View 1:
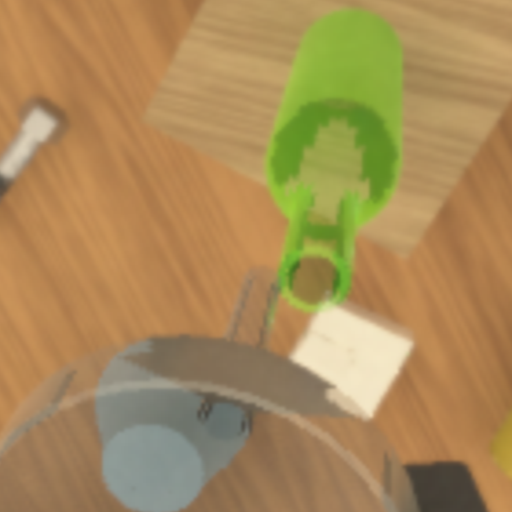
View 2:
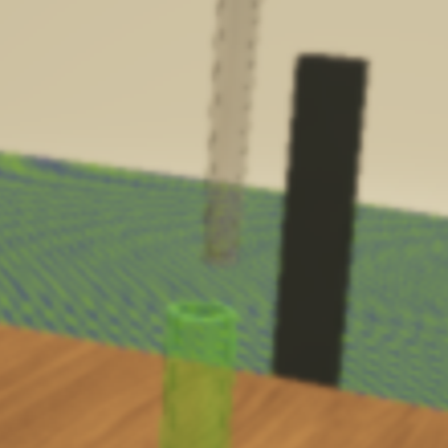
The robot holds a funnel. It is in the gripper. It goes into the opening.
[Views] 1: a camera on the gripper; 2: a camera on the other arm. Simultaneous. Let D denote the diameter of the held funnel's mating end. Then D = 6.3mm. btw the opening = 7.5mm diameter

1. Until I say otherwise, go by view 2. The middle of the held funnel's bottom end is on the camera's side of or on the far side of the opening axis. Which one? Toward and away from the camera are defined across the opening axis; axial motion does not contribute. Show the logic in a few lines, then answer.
View 2: leading end at [219, 261], opening at [202, 309]
View 1: leading end at [262, 282], opening at [313, 280]
Let g be the gap along the axis, d the offset away from view 2's camera, and s the offset to the right in view 2
s ≈ 2.1 mm
In view 2 it looks 6.9 mm out along the axis: 0.96 g + 0.28 d = 6.9
In view 1 it looks -6.8 mm across the axis (right is positive): 0.84 d - 0.55 s = -6.8
Solving: g = 9.1 mm, d = -6.7 mm
Answer: Camera's side
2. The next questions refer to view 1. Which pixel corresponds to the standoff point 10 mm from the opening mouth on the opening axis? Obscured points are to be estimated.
[309, 305]
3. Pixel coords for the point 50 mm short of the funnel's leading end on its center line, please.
[218, 444]
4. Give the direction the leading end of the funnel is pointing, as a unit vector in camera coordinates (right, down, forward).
[0.26, -0.37, 0.89]
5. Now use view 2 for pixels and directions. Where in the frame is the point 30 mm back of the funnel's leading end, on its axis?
[235, 47]
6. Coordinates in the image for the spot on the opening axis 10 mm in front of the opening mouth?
[206, 243]
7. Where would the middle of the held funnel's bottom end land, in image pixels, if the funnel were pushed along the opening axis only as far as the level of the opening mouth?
[216, 324]
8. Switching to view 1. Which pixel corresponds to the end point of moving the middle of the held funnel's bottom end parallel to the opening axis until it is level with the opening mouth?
[267, 260]
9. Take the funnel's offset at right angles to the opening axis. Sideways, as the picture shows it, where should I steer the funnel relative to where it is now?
Further right
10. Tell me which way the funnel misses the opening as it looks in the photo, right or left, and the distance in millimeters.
Left, 6.9 millimeters
